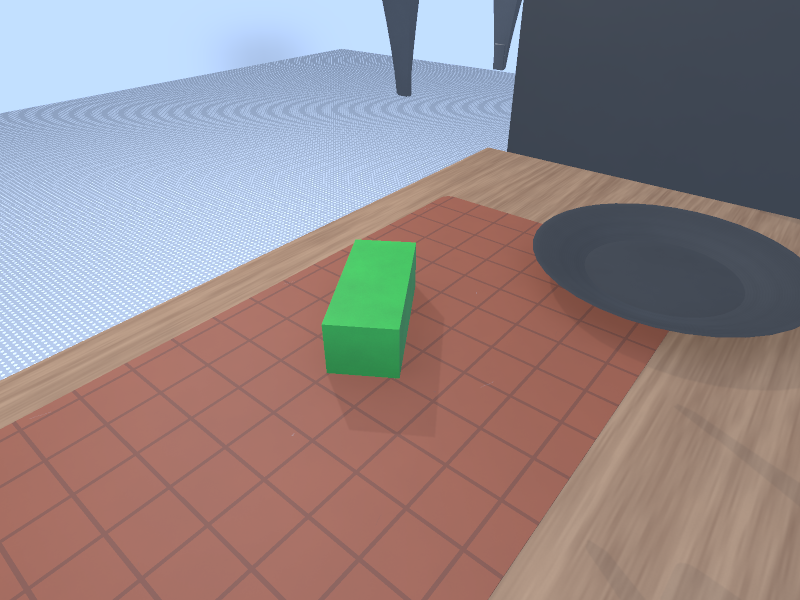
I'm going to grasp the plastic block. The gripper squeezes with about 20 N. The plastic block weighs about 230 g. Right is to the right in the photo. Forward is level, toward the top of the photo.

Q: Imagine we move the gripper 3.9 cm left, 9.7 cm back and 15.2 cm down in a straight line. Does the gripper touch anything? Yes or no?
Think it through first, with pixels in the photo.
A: Path of the gripper's tip: [455, 81] to [402, 331]
Height above the table: 16.4 cm to 1.2 cm
After 15.0 cm, a finger hits the plastic block at [362, 320].
Answer: Yes
